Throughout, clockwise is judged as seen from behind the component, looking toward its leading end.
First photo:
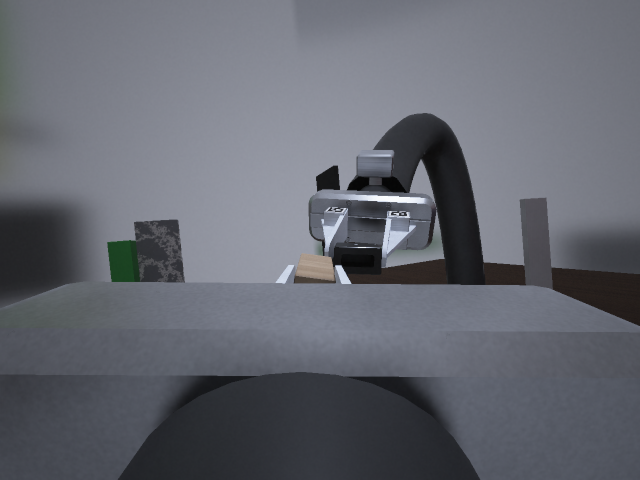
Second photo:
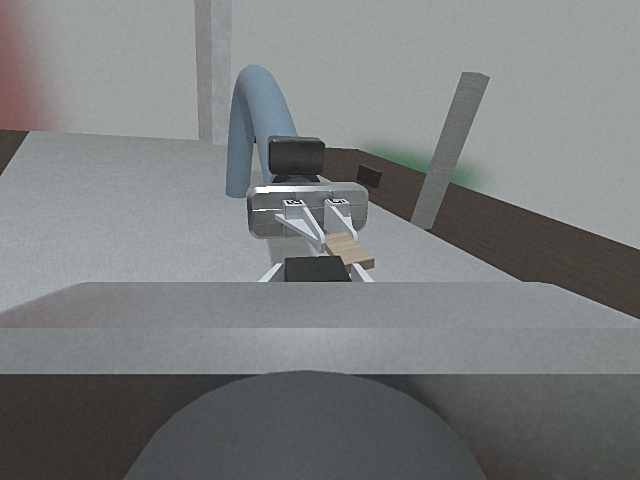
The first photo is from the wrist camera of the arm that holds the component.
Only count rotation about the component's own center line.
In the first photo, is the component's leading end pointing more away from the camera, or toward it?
away
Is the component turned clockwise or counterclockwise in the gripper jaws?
clockwise
